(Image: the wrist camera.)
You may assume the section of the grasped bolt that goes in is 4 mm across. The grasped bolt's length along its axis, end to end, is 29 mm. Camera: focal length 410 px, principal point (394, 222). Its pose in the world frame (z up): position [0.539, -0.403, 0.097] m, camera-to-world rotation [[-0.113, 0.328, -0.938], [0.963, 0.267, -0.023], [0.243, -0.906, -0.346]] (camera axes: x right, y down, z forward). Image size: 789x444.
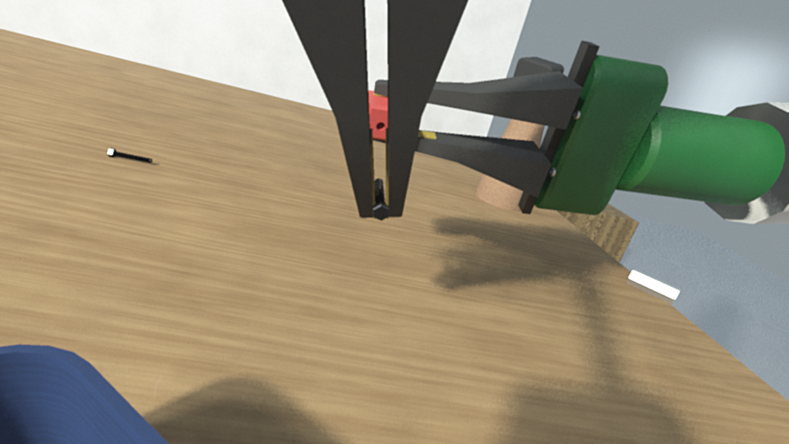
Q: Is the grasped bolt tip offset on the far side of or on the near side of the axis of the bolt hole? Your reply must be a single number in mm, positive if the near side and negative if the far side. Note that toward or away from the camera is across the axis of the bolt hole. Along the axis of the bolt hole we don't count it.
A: -7.2
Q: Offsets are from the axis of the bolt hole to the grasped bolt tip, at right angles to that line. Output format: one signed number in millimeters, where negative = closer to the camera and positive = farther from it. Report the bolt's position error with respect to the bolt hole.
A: 7.2
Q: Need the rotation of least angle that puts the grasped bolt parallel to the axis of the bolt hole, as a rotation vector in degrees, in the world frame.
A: [0, 5, 7]
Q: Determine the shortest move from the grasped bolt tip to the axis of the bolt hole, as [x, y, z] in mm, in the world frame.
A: [0.9, 4.1, 10.2]
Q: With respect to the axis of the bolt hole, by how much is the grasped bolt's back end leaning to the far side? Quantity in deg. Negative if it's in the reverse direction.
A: -8
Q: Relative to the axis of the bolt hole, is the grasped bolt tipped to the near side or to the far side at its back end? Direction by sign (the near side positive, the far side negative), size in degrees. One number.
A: 8
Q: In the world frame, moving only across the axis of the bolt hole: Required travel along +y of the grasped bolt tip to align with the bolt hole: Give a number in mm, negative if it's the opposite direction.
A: 4.1
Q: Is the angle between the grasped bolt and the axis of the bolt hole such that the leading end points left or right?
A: right
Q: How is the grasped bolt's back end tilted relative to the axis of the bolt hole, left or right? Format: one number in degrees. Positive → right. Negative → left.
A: -4
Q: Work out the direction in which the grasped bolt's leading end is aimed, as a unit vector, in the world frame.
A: [-0.97, -0.21, 0.13]
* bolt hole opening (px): (380, 126)
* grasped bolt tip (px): (378, 181)
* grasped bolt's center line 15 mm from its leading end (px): (379, 196)
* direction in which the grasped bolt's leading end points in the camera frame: [-0.07, -0.49, 0.87]
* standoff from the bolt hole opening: 38.7 mm
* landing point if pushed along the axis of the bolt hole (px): (368, 143)
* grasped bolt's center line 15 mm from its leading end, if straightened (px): (383, 200)
